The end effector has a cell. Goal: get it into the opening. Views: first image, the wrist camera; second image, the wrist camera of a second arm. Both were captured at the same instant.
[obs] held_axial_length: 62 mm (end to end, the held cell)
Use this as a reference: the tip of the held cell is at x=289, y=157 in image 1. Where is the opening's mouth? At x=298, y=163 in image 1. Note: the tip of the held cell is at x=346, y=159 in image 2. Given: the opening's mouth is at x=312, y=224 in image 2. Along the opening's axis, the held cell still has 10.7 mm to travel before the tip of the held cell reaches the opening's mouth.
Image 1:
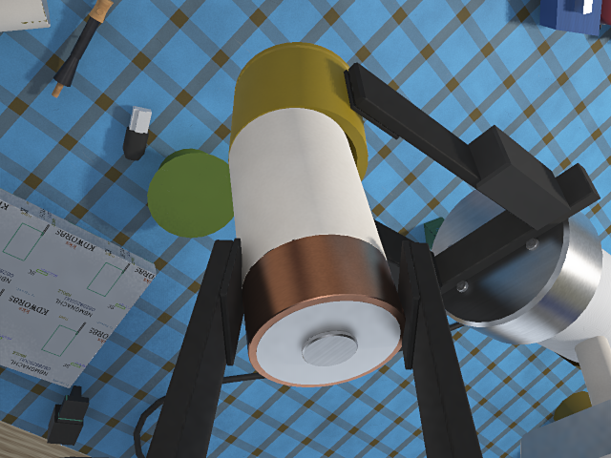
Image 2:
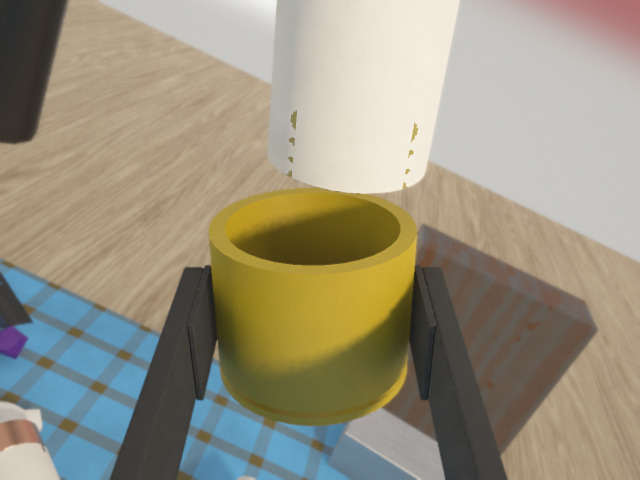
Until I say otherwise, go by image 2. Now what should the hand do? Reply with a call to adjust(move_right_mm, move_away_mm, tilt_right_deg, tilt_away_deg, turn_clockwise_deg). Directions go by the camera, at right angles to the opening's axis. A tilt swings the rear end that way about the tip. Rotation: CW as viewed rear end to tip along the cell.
adjust(-6.8, -9.5, -6, 5, 0)
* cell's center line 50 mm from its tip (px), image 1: x=320, y=303
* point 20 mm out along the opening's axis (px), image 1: x=299, y=211
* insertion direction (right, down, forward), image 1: [-0.03, -0.73, 0.68]
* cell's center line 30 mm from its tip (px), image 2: x=365, y=9
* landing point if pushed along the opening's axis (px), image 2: x=345, y=206
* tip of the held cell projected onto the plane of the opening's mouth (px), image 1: x=289, y=133
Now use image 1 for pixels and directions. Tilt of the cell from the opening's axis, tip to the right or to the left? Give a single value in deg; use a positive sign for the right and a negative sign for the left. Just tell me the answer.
-7
